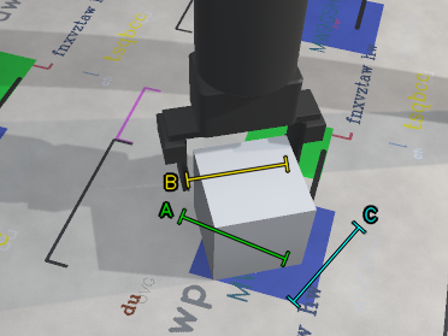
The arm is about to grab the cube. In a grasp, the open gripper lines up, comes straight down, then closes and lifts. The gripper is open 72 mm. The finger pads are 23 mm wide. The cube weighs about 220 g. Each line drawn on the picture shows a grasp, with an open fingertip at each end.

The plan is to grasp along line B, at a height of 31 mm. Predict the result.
It's held firmly, and lifts cleanly.
